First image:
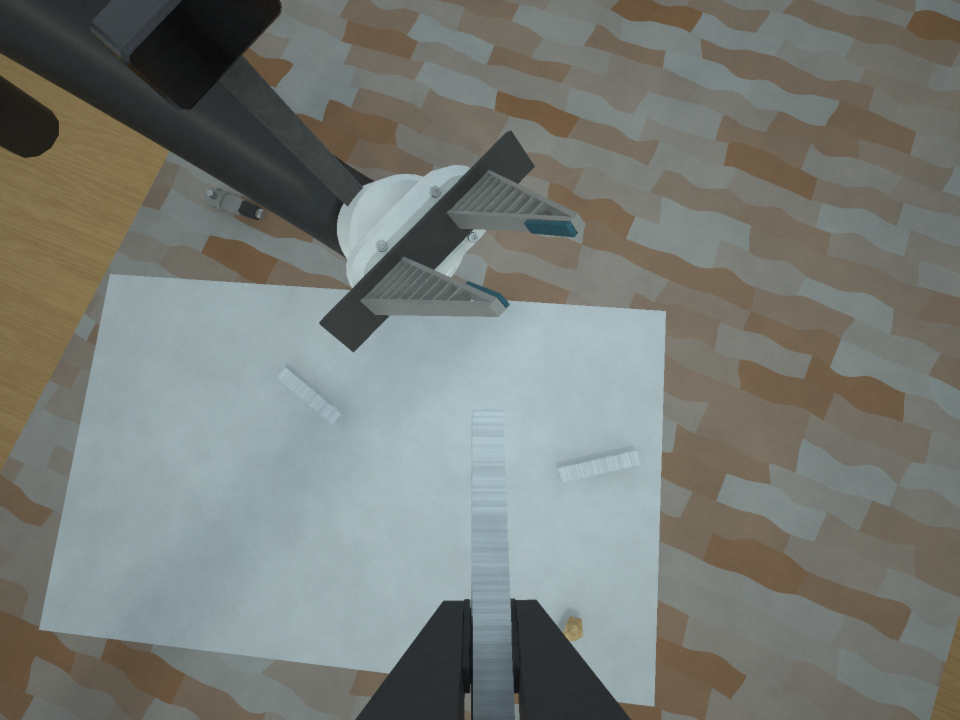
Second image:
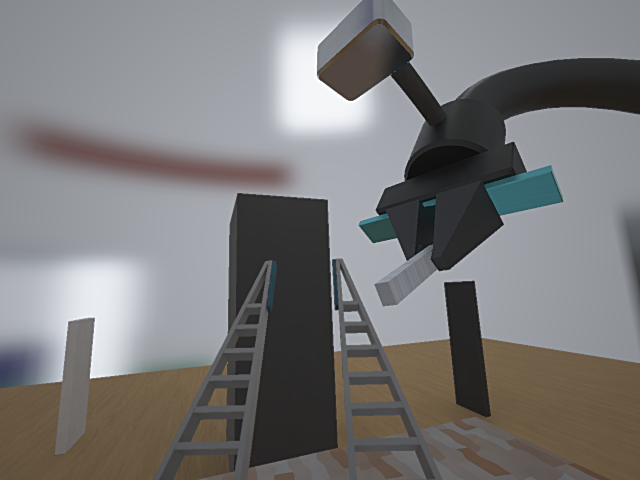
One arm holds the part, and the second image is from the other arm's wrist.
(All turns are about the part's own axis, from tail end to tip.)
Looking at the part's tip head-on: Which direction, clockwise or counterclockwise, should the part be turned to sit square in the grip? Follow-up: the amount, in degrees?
Clockwise, 4 deg
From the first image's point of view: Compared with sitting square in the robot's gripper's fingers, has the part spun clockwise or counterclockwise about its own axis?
Clockwise
